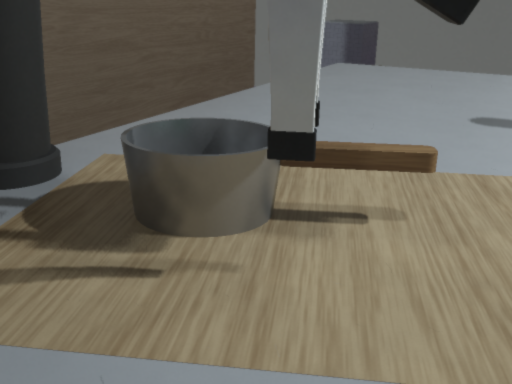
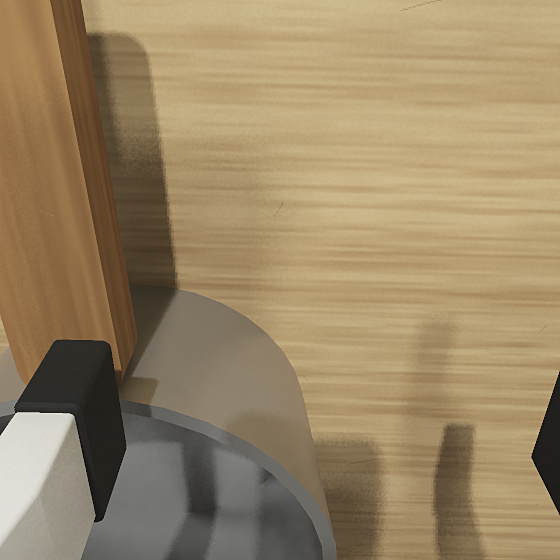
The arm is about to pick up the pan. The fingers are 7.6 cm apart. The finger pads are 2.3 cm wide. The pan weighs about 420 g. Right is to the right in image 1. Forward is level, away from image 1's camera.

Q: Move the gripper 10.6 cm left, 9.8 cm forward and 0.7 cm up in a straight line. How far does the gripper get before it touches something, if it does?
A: All the way
